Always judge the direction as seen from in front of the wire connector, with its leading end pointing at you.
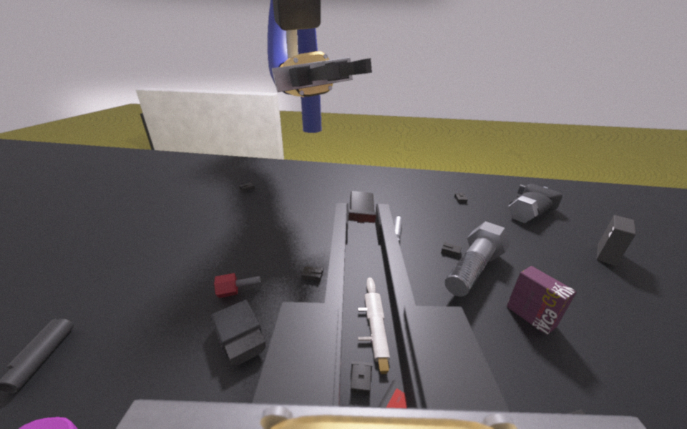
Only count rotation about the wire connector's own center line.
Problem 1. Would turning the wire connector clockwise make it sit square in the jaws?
yes
